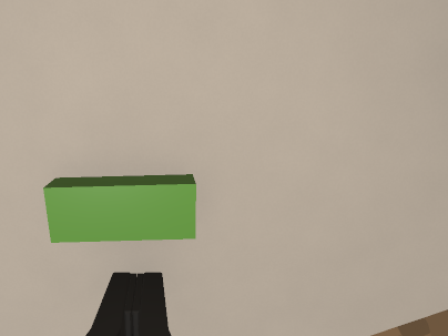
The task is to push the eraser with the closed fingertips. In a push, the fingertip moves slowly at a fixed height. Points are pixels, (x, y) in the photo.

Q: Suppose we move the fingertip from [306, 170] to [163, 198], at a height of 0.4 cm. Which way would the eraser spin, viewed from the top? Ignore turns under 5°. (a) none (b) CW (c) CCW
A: a
